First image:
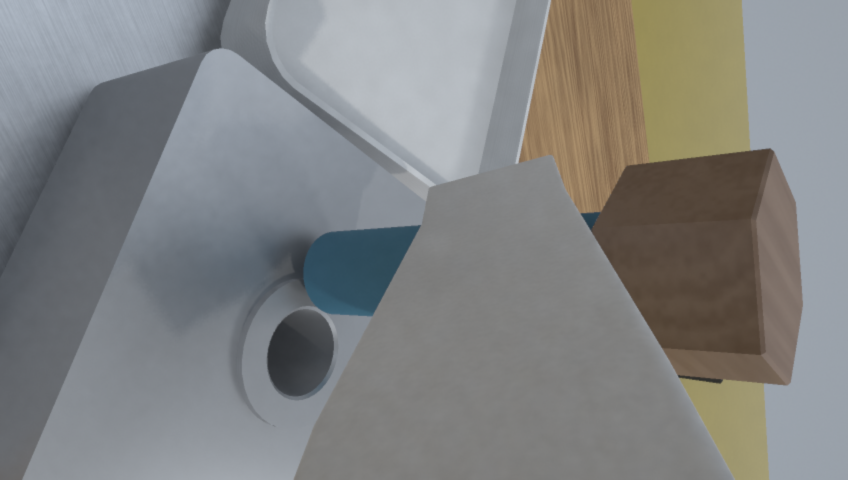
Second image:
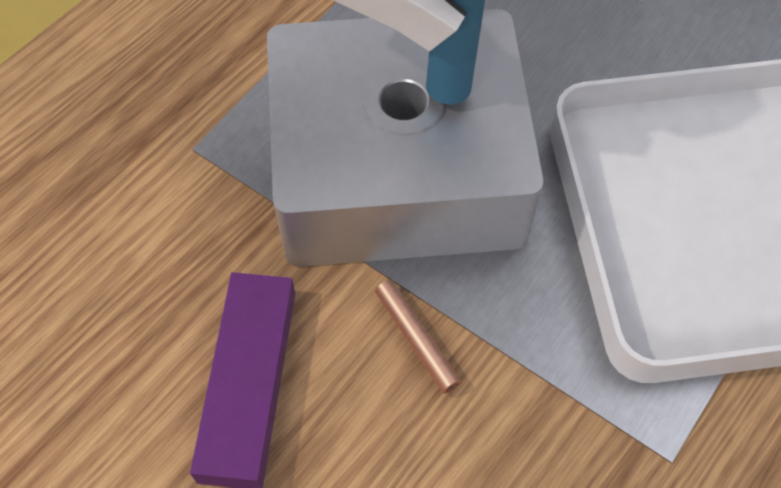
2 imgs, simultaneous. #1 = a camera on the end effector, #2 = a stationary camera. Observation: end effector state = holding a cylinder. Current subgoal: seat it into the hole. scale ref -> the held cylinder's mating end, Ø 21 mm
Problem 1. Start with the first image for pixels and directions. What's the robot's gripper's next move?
Swing the cylinder's rear end 3° toward the bottom of the picture and 3° away from the viewer, pivoting on its tip. Shift the cylinder 20.8 mm toward the bottom of the picture and 2.3 mm toward the viewer. Then push it straight in.
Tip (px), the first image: (336, 272)
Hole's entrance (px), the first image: (304, 352)
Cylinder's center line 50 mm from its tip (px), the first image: (503, 271)
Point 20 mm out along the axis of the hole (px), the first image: (363, 364)
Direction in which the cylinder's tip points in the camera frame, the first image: [-0.77, 0.04, 0.64]
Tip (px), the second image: (448, 86)
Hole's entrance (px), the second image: (403, 99)
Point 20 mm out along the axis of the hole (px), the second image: (404, 72)
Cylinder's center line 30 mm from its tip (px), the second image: (454, 40)
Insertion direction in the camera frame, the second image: [0.00, 0.47, 0.88]
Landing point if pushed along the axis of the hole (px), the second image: (448, 92)
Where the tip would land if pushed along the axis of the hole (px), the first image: (323, 271)

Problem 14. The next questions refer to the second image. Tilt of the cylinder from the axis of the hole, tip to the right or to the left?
Left

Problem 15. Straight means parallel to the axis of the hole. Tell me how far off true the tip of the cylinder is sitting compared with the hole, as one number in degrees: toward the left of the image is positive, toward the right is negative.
2°
